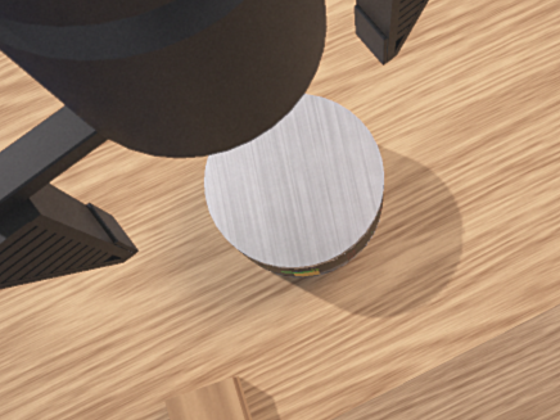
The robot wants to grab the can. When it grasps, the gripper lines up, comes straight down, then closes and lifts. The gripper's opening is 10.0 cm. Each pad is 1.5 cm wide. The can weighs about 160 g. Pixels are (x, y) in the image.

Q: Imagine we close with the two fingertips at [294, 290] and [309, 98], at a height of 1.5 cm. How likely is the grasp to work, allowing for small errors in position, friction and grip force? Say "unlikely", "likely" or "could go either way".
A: likely
